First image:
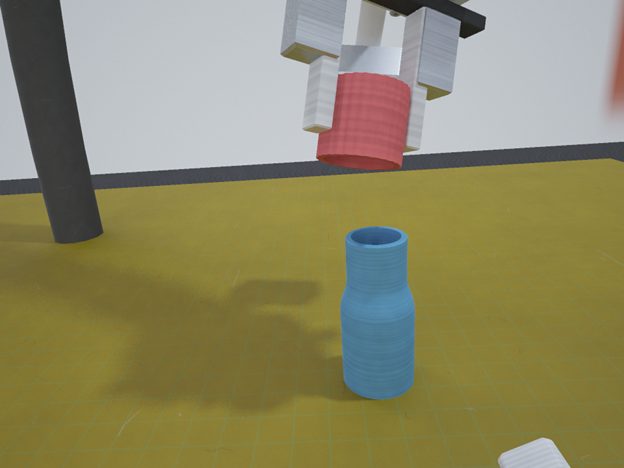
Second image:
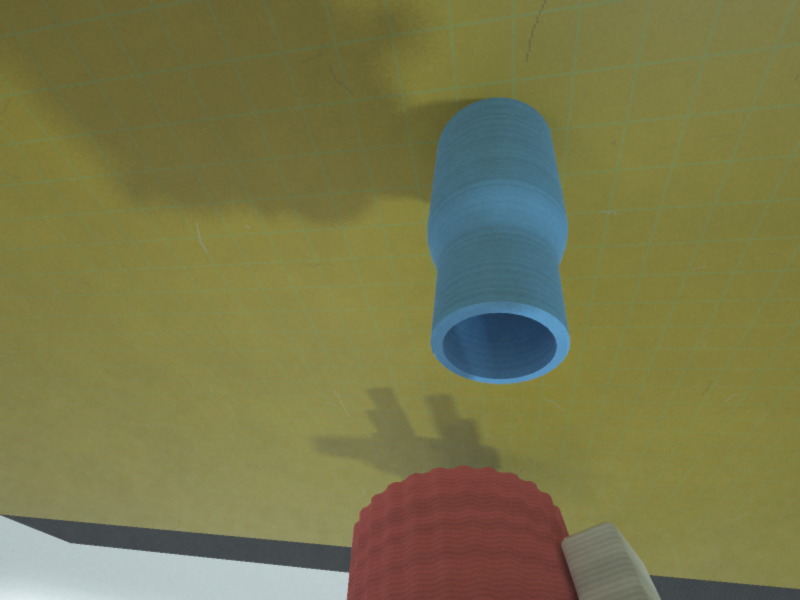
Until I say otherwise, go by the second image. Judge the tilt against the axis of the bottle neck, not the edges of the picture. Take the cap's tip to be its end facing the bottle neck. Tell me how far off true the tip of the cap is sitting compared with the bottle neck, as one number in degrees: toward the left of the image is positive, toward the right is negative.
9°
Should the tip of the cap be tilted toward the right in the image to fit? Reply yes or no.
yes
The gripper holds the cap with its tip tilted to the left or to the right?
The tip is tilted to the left.
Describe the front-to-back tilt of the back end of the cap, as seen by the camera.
Leaning toward the camera
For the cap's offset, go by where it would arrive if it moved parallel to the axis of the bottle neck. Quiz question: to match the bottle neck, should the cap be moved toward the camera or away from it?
Toward it
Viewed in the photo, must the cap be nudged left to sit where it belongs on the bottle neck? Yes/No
No
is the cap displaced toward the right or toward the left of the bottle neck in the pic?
toward the left
